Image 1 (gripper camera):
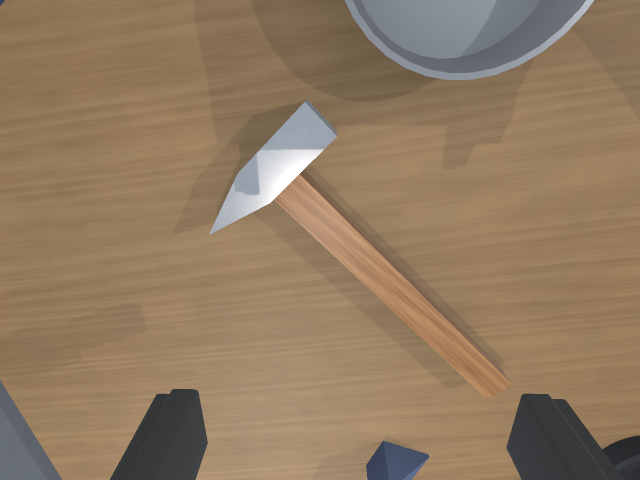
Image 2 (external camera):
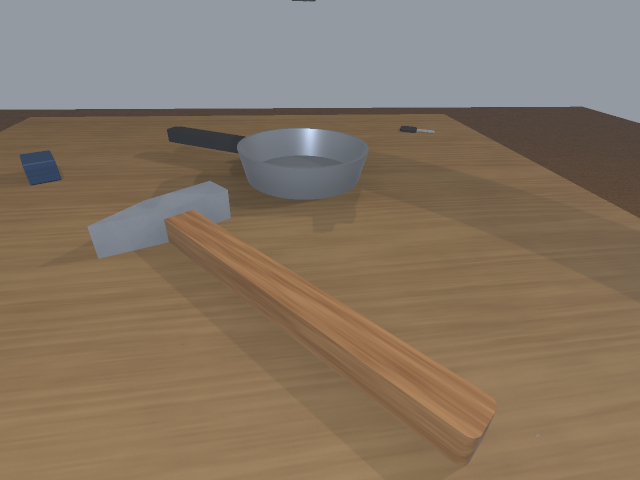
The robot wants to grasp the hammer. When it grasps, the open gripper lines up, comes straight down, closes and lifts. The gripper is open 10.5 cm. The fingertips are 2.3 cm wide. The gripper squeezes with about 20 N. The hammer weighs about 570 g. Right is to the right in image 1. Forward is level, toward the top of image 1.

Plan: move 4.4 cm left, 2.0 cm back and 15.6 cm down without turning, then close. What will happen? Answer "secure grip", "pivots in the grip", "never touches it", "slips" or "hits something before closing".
hits something before closing
